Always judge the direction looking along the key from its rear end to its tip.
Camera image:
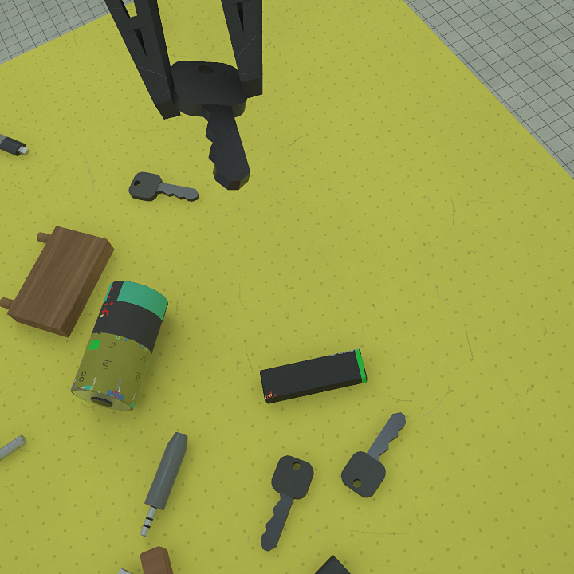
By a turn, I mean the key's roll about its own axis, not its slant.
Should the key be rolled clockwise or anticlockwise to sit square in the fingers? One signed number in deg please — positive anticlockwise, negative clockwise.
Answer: -23
